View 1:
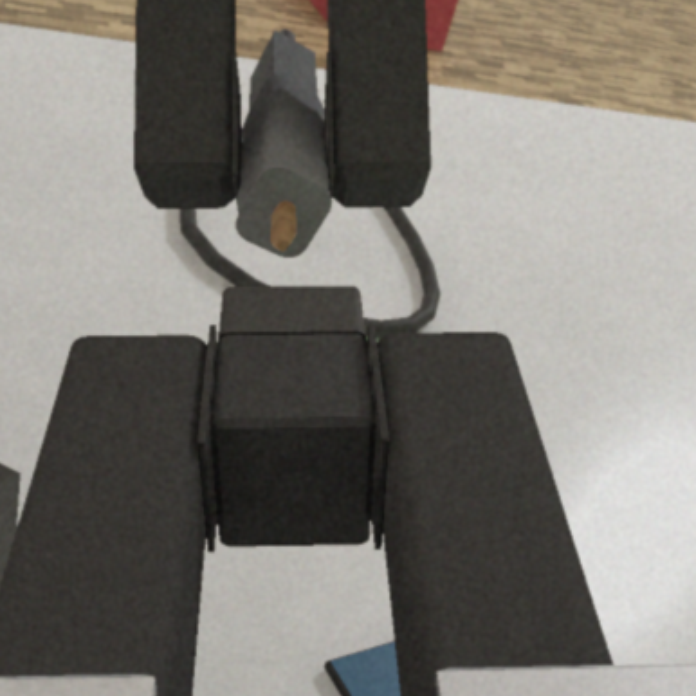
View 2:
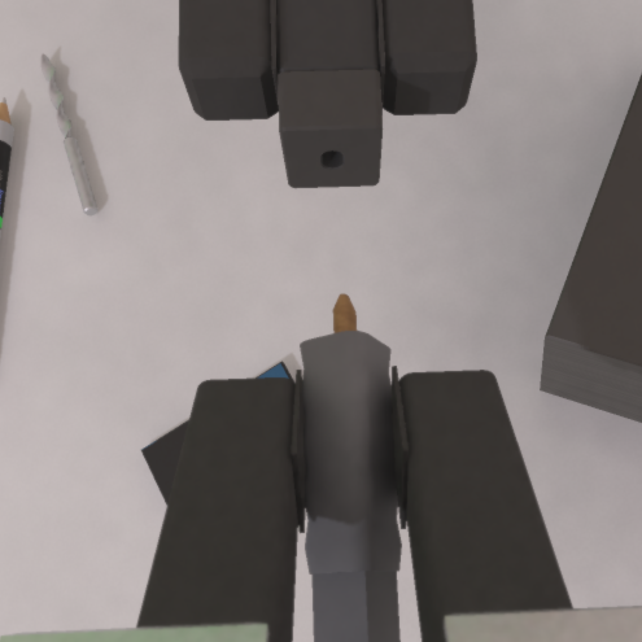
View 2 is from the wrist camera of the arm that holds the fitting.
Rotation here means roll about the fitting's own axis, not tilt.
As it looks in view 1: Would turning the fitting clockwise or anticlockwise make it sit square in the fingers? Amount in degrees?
Anticlockwise, 29°

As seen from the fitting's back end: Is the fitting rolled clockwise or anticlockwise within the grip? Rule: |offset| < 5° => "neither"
Anticlockwise

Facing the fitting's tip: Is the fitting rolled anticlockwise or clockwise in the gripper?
Clockwise
